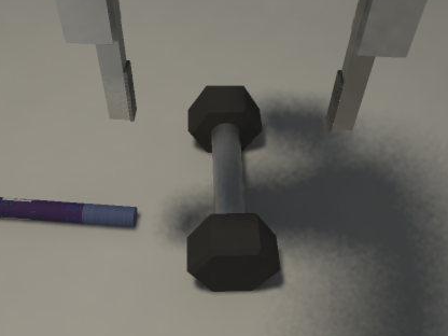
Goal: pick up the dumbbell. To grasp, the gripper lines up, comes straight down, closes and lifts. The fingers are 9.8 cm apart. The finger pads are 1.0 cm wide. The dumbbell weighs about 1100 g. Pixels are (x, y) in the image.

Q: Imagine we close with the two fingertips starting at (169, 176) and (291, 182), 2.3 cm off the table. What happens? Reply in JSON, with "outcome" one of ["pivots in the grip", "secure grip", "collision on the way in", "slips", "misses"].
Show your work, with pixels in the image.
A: Way in: clear.
The fingers overlap it by 1.7 cm from their tips.
Width at the pads: 2.4 cm
Once gripped, the pads press on it head-on.
Weight: about 1100 g
Center of mass: (228, 179), 0.4 cm horizontally from the middle of where it's gripped
The pads can hold that.
Answer: {"outcome": "secure grip"}
